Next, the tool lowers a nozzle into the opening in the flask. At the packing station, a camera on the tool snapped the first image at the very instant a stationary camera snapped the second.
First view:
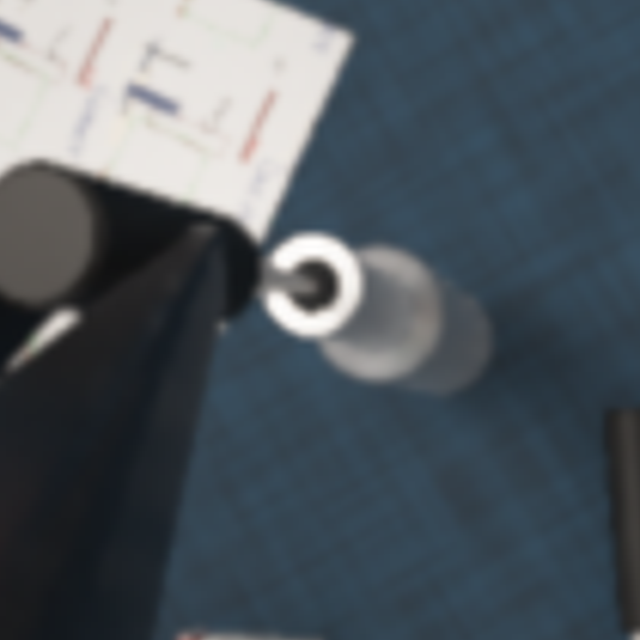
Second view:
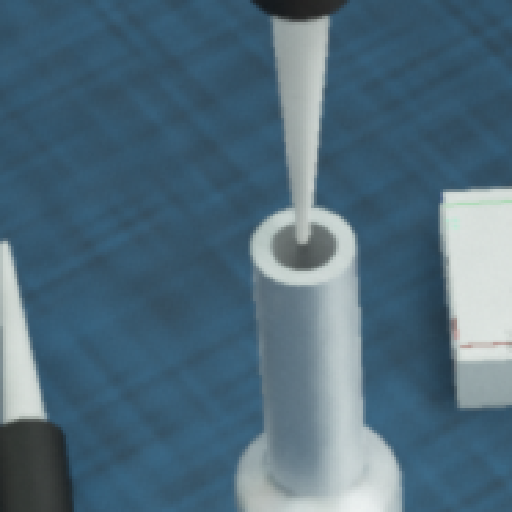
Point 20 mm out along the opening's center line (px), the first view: x=281, y=271

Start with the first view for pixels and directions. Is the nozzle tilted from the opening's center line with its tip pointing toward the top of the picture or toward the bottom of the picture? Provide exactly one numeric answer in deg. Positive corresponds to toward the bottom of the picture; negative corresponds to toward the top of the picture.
-3

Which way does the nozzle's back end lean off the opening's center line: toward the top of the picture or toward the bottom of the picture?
Down
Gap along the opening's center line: 1.3 mm
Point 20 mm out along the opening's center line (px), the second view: x=298, y=153
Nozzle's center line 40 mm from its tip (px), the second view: x=300, y=36
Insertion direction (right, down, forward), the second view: [0.07, 0.73, 0.67]

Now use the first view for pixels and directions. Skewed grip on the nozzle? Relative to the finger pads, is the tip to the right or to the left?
Right
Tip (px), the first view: x=311, y=285
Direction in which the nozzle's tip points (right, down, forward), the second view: [0.04, 0.77, 0.63]
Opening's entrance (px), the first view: x=312, y=285
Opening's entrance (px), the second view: x=303, y=246
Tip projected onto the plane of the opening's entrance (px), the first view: x=312, y=286
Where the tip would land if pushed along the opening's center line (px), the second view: x=303, y=244
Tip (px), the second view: x=302, y=239

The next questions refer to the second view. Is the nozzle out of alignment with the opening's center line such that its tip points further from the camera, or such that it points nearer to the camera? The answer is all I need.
Nearer

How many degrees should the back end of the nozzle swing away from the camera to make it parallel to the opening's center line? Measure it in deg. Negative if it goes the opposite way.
-3

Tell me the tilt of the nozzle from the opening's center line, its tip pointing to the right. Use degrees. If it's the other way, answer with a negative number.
-2

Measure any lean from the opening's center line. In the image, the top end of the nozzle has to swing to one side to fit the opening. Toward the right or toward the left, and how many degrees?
Toward the left, 2°
